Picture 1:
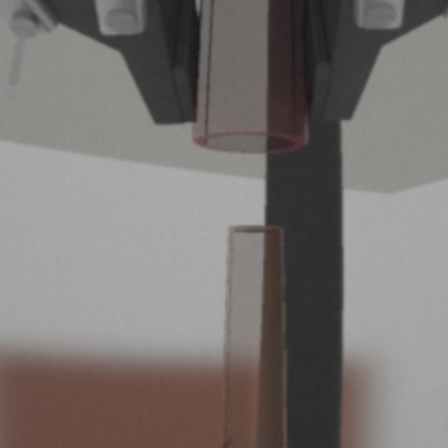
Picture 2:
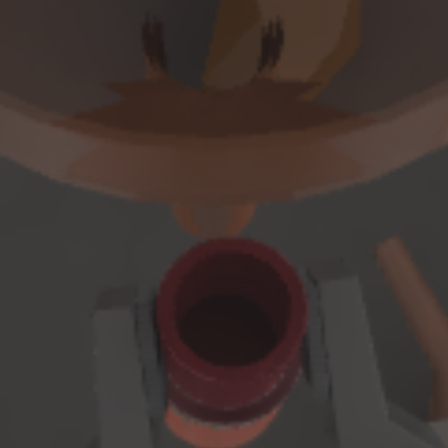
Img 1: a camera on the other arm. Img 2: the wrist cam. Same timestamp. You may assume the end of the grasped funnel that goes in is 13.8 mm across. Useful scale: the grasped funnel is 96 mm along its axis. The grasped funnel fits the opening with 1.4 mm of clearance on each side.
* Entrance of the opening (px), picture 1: [249, 143]
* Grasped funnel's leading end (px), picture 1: [255, 227]
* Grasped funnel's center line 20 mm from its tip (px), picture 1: [254, 322]
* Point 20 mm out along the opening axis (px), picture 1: [247, 252]
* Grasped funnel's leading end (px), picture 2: [213, 199]
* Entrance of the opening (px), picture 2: [232, 309]
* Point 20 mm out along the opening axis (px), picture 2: [237, 283]
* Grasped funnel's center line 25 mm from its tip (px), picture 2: [212, 128]
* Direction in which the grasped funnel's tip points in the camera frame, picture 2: [-0.03, 0.51, 0.86]
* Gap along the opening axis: 14.9 mm
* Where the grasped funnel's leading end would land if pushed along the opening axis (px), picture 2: [211, 225]
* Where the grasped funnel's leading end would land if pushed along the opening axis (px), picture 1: [256, 155]

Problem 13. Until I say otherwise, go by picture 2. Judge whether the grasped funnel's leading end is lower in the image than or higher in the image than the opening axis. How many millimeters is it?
12.0 mm higher

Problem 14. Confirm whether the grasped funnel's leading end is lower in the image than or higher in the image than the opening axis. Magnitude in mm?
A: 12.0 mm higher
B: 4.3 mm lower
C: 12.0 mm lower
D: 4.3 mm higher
A

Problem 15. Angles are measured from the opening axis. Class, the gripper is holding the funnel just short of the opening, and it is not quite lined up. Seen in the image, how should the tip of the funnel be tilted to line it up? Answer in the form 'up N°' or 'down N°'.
up 5.1°

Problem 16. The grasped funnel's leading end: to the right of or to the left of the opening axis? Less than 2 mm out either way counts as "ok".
Left

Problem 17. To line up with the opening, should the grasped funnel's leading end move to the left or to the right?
Right

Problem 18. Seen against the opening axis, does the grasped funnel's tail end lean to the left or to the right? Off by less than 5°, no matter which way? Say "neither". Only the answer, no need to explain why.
neither
